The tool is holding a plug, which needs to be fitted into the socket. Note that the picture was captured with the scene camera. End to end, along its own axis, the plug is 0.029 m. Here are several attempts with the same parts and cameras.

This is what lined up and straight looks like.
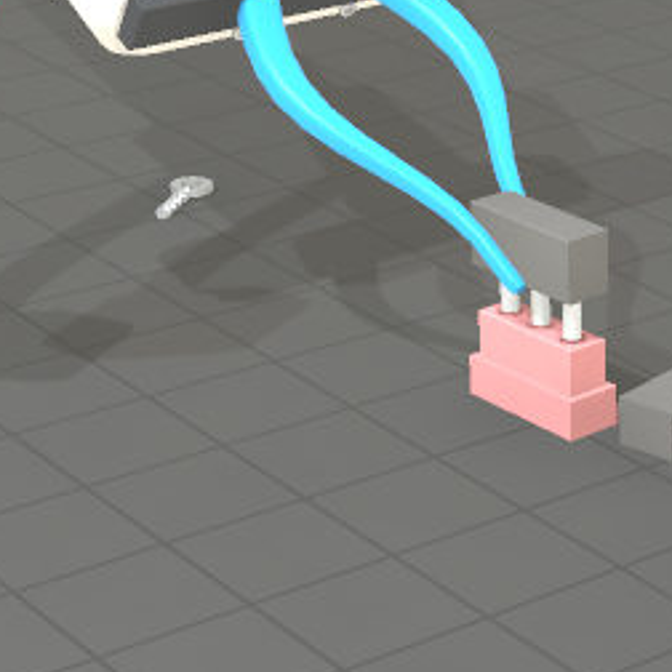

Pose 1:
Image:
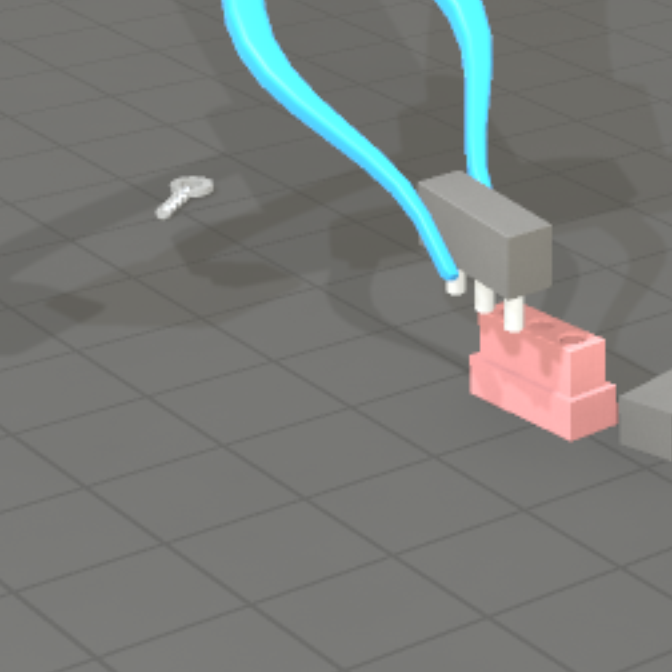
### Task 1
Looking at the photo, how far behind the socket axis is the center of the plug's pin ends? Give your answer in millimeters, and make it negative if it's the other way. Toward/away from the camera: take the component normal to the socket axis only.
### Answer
-8.6

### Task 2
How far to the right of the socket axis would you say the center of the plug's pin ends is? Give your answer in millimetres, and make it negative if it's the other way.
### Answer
-14.0

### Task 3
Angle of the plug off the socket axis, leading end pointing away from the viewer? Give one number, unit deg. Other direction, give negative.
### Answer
5
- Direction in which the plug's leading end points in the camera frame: [-0.09, 0.82, 0.57]

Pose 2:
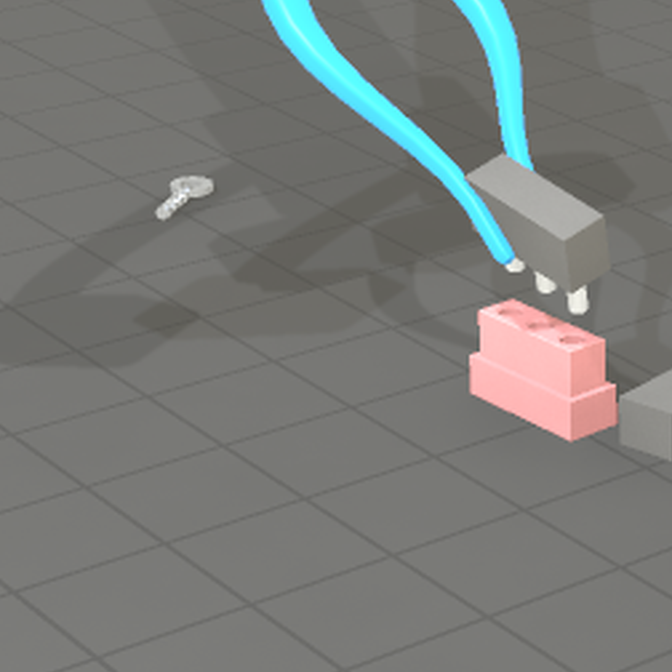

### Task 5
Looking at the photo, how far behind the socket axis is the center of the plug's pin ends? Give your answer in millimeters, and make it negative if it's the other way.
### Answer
-1.4

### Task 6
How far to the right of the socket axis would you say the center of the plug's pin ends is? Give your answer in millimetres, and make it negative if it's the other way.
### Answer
1.7

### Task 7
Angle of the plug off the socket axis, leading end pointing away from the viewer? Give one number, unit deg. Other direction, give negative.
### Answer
18
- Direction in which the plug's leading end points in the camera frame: [0.01, 0.67, 0.74]

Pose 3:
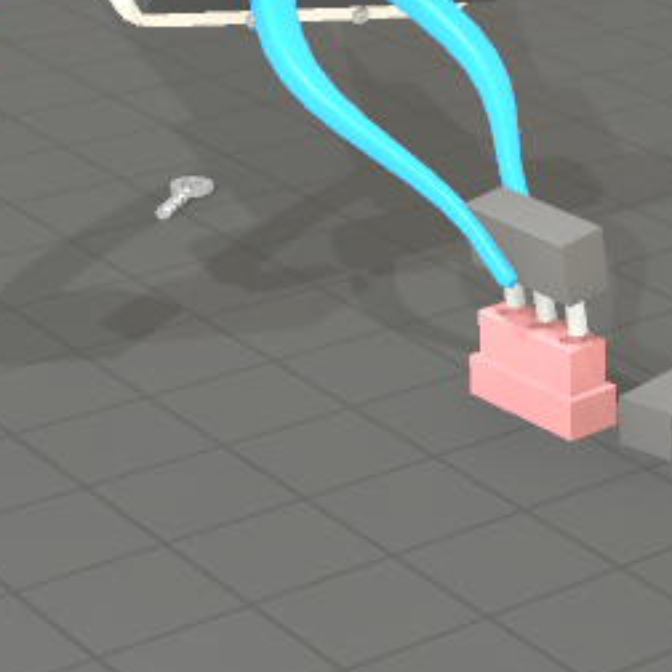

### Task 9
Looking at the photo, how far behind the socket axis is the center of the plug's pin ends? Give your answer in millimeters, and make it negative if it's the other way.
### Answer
-1.9

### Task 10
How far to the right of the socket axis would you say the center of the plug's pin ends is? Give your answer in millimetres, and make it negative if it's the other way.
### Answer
1.5

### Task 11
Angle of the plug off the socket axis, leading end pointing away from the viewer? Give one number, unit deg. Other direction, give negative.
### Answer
6
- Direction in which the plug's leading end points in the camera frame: [0.05, 0.80, 0.60]

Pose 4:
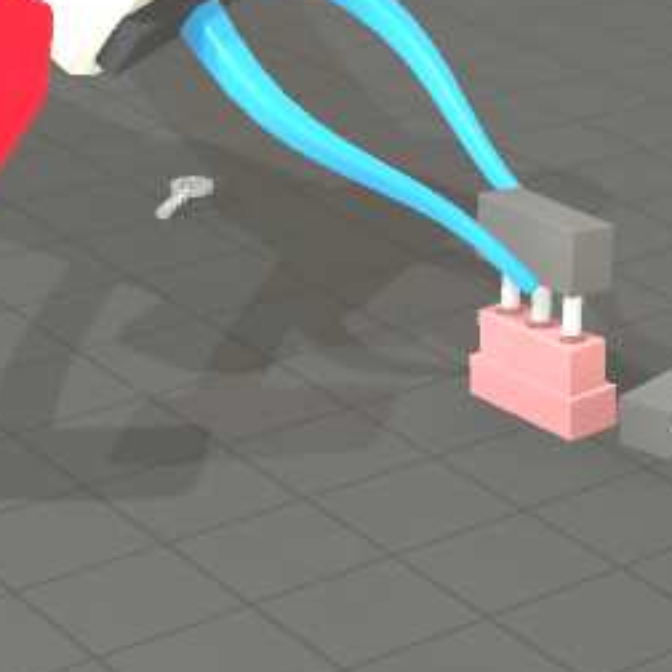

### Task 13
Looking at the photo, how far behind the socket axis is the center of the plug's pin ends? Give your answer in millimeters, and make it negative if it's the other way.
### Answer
0.0

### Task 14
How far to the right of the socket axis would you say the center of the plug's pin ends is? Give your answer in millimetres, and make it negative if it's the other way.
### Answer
-0.1

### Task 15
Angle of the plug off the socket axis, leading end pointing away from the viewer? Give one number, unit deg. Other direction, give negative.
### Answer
-4
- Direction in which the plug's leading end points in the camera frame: [-0.11, 0.90, 0.43]

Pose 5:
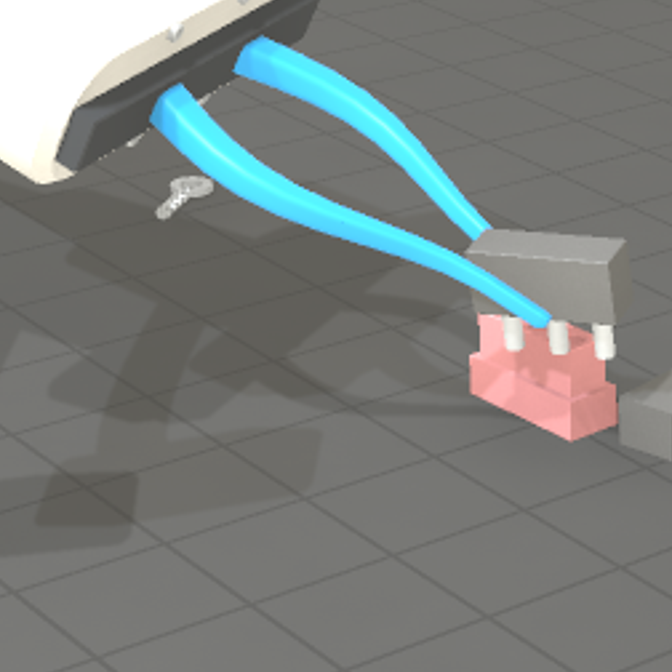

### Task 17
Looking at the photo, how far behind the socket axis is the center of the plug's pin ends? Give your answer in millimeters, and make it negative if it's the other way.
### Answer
-19.9

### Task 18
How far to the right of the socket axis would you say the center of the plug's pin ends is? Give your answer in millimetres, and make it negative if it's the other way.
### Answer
4.7

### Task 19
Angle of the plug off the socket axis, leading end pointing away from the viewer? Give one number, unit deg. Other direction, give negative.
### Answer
5
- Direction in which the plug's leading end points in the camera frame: [0.05, 0.81, 0.58]

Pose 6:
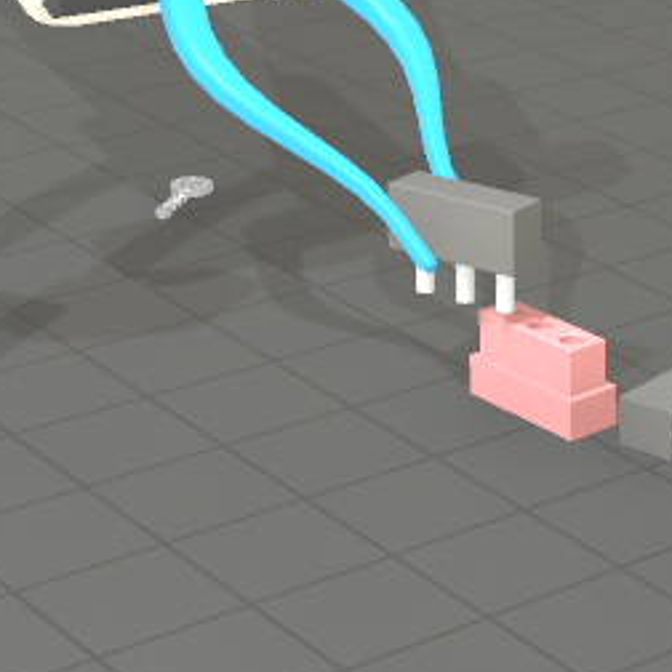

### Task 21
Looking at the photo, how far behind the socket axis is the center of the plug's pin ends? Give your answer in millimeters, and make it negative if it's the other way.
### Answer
7.0

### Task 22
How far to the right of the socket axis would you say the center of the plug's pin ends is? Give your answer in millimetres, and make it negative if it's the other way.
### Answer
-19.0

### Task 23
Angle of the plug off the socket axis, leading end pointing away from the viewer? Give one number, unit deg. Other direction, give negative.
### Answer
-2
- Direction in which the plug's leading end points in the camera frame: [-0.07, 0.88, 0.47]

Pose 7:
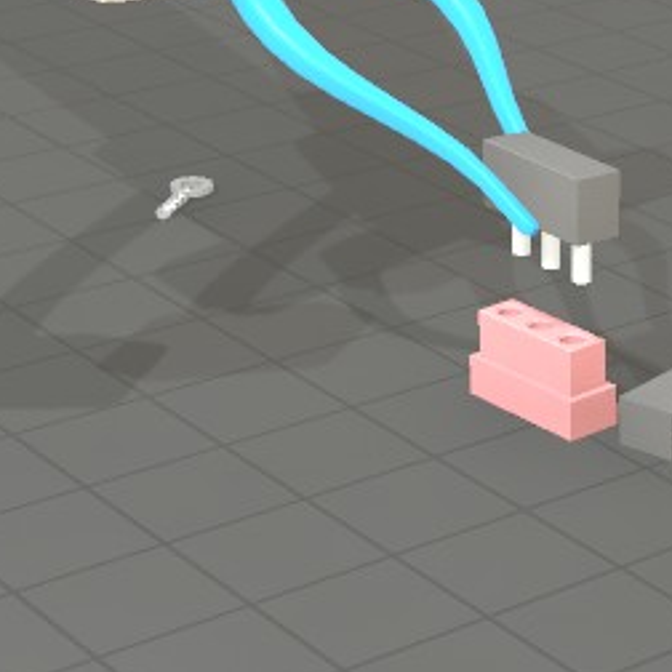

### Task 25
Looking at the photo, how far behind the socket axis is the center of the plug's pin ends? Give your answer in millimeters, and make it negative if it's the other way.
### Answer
-6.5

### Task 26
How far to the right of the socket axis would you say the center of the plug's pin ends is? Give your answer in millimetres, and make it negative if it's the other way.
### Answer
2.8

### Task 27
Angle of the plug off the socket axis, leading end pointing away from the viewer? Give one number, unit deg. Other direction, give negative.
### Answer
-1
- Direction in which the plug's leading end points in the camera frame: [-0.06, 0.87, 0.48]
